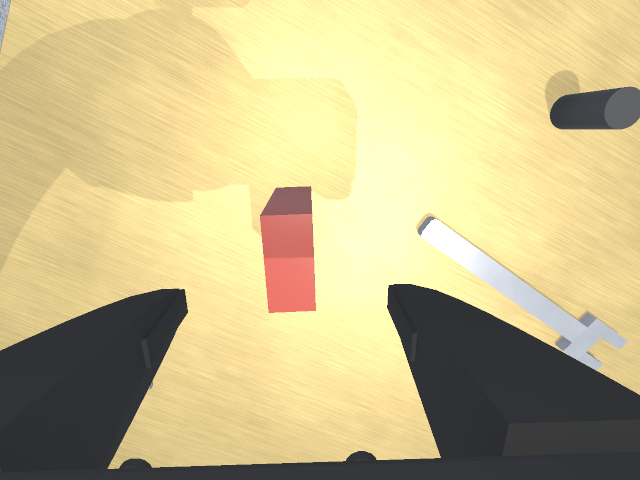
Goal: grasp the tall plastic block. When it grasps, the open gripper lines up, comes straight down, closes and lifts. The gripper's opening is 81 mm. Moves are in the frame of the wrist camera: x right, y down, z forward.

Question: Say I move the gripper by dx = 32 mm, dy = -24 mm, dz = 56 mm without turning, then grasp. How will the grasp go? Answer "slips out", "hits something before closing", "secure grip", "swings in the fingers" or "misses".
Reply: hits something before closing

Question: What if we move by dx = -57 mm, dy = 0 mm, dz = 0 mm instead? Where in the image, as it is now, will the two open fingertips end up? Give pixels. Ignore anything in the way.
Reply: (46, 300) and (248, 296)

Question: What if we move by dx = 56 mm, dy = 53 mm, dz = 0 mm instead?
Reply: (325, 433) and (523, 427)
